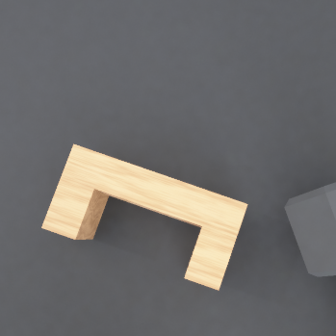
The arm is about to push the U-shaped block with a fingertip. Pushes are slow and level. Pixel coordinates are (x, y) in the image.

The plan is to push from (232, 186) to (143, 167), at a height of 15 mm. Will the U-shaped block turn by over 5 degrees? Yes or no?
No
